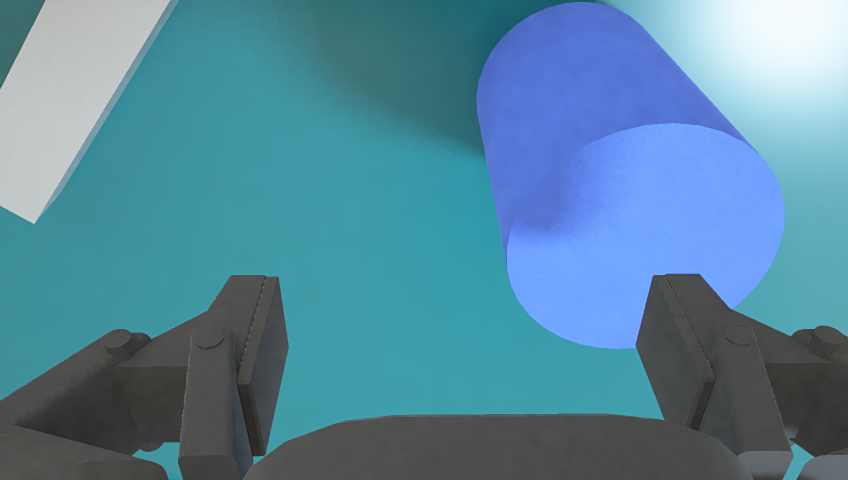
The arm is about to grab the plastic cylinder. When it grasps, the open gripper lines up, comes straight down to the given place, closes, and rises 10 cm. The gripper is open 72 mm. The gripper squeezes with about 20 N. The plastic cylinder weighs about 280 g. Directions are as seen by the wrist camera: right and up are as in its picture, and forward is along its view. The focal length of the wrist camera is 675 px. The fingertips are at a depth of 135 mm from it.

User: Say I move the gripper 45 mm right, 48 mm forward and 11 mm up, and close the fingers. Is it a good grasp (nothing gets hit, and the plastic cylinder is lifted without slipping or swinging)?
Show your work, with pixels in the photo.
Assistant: Open fingertips: (487, 253) and (751, 252)
Their height above the table: 76 mm
Way in: clear.
The fingers overlap it by 17 mm from their tips.
Width at the pads: 64 mm
Once gripped, the pads press on it about 5° from head-on.
Weight: about 280 g
Center of mass: (598, 158), 13 mm horizontally from the middle of where it's gripped
The pads can hold that.
Answer: Yes
